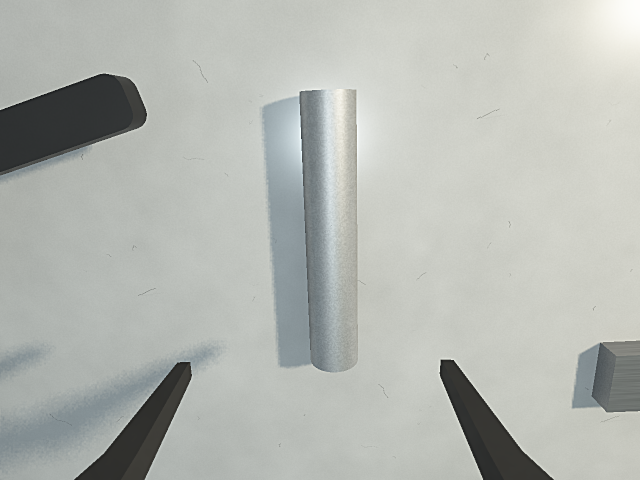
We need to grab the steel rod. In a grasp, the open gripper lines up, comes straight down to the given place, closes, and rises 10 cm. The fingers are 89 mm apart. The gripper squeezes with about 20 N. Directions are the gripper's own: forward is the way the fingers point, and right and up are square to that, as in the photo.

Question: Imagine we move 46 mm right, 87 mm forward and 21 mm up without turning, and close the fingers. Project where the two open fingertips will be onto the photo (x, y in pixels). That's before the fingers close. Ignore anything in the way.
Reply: [320, 240] and [486, 238]

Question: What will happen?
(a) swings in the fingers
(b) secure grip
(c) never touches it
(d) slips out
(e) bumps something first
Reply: e
